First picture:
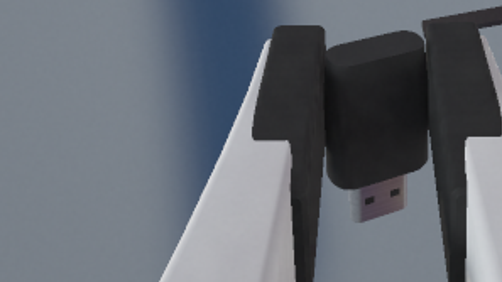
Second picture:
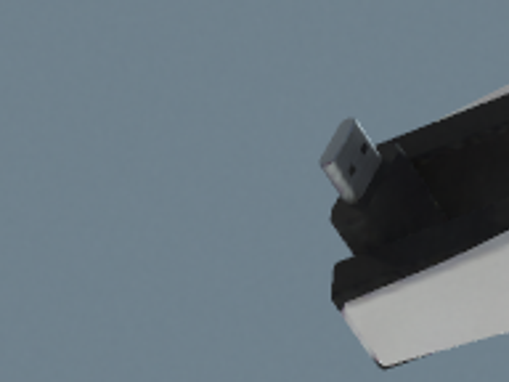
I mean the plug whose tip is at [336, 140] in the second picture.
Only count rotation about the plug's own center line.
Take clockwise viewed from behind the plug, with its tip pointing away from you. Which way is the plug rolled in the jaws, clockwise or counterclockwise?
Counterclockwise
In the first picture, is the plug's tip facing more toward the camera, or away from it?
Away
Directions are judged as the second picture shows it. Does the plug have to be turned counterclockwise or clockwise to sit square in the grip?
Counterclockwise
